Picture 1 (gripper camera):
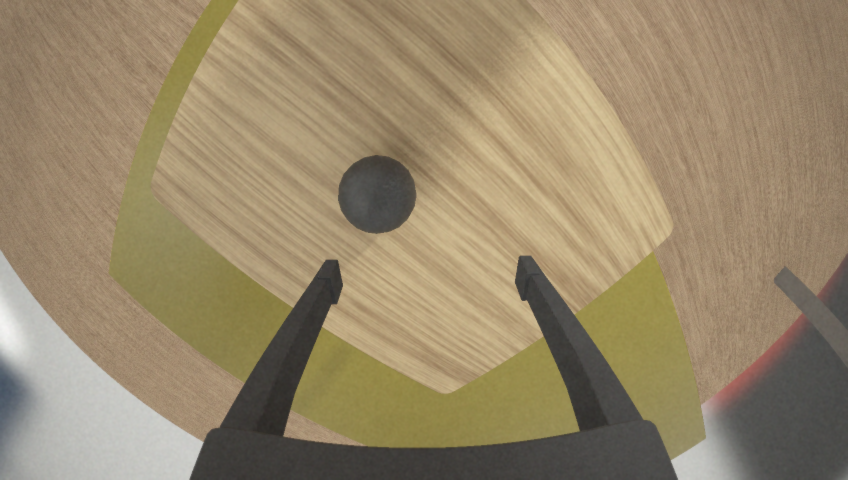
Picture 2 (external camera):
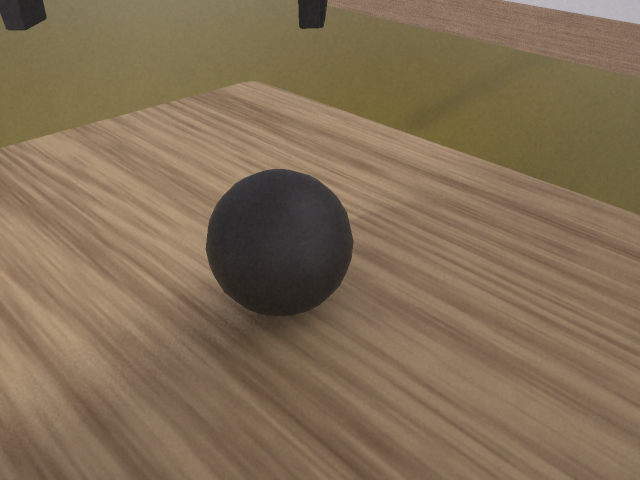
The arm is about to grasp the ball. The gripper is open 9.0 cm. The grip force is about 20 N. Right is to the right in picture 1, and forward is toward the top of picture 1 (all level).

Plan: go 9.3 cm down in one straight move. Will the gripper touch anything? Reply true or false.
true
